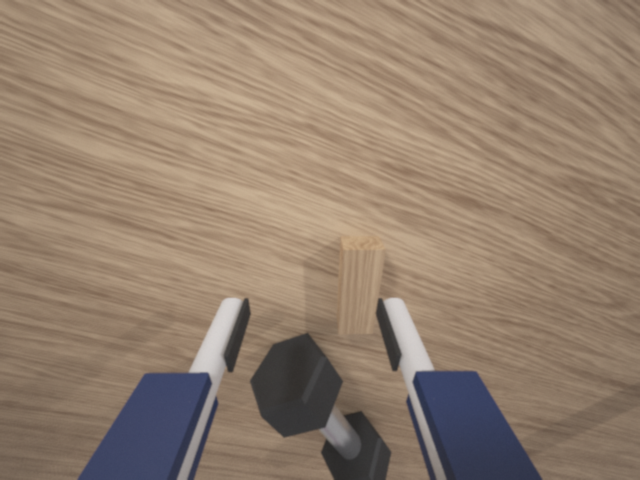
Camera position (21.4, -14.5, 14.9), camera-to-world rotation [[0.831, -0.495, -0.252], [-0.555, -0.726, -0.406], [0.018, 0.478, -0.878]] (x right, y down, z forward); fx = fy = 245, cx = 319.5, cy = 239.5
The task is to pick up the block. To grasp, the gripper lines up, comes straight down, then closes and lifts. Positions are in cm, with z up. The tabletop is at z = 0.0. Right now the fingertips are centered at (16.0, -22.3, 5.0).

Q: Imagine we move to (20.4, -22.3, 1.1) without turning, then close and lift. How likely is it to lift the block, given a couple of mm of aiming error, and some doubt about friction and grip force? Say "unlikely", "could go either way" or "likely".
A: unlikely

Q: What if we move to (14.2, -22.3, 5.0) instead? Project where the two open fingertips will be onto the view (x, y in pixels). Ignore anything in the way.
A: (225, 319) and (347, 319)

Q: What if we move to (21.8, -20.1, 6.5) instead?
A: (318, 232) and (491, 233)

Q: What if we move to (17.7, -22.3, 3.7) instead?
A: (278, 276) and (397, 276)

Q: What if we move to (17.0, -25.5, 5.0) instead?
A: (300, 332) and (417, 332)

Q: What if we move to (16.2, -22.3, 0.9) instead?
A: (266, 261) and (365, 261)
